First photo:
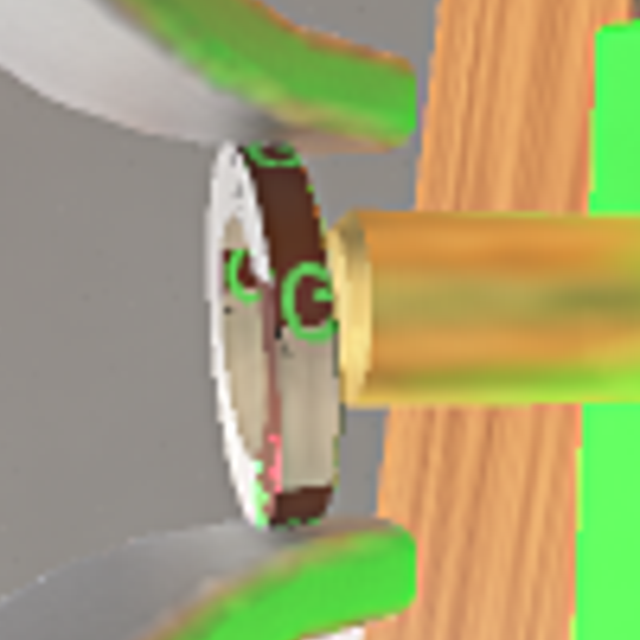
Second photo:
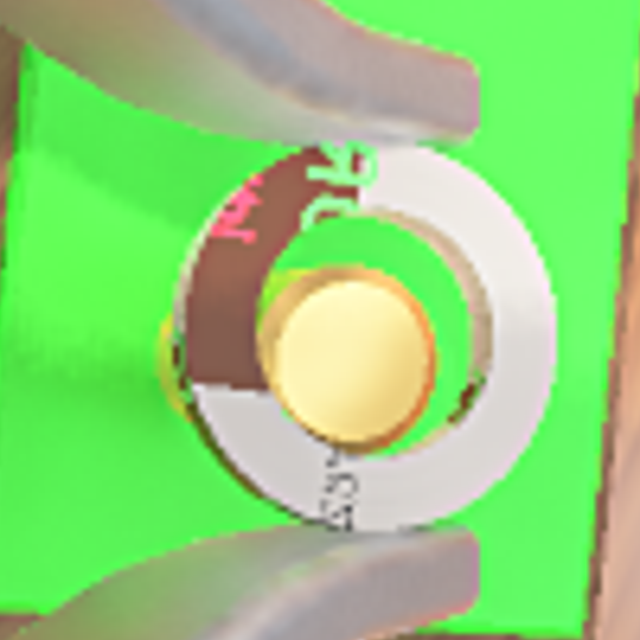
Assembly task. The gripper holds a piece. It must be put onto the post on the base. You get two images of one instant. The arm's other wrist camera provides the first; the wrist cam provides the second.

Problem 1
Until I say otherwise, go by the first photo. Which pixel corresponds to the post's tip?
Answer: (330, 307)
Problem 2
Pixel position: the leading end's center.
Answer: (297, 332)
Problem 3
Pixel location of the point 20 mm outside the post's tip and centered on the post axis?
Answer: (49, 306)
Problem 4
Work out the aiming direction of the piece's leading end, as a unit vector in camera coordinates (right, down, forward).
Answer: [0.96, -0.08, 0.27]
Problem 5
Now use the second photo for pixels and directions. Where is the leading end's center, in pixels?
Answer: (359, 337)
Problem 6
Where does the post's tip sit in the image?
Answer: (353, 361)
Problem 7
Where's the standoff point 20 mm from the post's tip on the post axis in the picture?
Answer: (457, 366)
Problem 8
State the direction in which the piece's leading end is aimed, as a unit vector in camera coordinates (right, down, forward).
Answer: [-0.40, 0.08, 0.91]
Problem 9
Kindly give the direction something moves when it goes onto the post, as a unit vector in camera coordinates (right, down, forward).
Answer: [-0.41, 0.00, 0.91]
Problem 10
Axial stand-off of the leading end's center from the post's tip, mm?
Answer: 2.5 mm
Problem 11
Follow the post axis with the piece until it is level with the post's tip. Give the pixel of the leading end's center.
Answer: (348, 337)
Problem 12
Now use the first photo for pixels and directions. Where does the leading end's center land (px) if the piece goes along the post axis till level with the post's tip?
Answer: (331, 332)
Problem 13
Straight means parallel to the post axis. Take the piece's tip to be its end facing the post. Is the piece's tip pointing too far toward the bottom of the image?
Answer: No
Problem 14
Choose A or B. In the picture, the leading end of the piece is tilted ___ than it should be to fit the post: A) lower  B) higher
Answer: B
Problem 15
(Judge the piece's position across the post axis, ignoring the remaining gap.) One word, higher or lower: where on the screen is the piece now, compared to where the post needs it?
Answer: lower
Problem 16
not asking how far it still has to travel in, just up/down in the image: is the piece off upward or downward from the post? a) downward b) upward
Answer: a
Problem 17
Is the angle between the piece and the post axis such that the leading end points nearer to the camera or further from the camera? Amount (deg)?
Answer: 0°
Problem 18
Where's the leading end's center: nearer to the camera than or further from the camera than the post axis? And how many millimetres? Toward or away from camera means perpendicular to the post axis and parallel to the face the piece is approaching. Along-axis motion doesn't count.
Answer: Nearer, 0.4 mm
